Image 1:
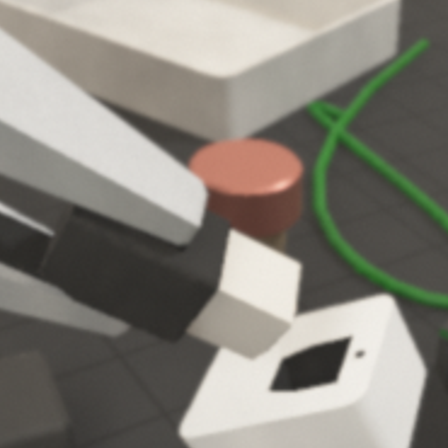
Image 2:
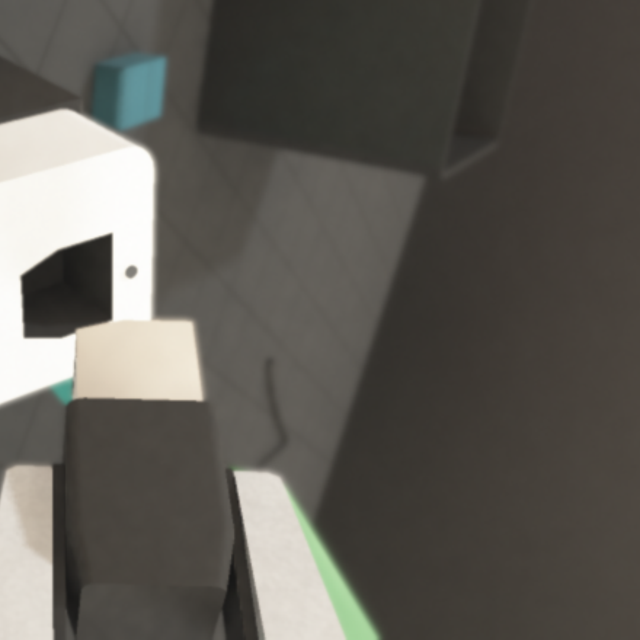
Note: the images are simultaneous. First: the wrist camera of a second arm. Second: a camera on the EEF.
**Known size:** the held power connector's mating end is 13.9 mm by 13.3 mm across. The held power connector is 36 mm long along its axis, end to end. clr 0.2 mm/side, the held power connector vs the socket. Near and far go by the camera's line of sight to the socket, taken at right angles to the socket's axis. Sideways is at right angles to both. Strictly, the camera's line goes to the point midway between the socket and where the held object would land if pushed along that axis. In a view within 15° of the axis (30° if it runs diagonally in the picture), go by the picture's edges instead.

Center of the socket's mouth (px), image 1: (309, 366)
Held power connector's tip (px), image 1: (276, 317)
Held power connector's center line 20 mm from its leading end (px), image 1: (163, 265)
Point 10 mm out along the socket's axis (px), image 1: (284, 321)
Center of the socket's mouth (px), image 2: (68, 292)
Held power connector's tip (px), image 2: (129, 355)
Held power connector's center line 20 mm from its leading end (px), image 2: (139, 487)
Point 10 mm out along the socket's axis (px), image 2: (111, 325)
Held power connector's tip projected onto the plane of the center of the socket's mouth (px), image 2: (74, 311)
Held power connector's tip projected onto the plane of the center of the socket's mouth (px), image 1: (309, 377)
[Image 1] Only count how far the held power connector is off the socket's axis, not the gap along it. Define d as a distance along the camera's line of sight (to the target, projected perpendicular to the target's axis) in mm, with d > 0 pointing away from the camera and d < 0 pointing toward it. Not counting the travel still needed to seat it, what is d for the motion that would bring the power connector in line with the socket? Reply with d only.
3.2
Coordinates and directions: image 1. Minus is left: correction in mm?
0.9 mm
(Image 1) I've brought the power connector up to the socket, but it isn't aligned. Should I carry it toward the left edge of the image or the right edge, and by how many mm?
The right edge, 0.9 mm
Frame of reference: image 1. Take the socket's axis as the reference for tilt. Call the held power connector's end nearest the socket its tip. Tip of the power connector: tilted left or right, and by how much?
Right by 34°
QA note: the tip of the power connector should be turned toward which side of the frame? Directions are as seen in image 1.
Left
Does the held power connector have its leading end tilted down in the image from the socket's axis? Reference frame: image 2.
No
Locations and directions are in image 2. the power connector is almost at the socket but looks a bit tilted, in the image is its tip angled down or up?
its tip is angled up.
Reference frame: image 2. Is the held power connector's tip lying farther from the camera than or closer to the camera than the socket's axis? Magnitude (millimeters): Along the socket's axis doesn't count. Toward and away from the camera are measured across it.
3.0 mm farther
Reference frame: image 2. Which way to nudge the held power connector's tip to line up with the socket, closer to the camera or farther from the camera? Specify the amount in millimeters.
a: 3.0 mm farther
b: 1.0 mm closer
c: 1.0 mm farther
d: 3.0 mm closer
d
